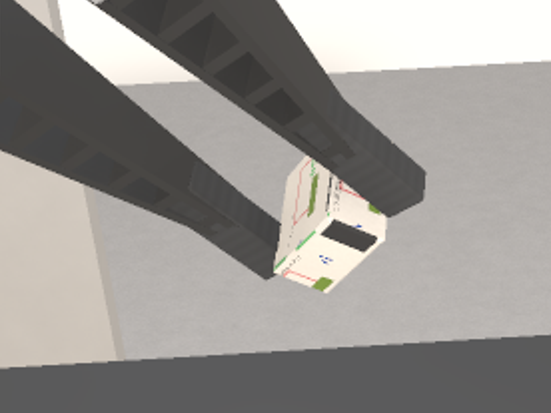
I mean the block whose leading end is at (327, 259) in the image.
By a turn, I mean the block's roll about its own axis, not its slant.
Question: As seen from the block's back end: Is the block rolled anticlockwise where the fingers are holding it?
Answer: No
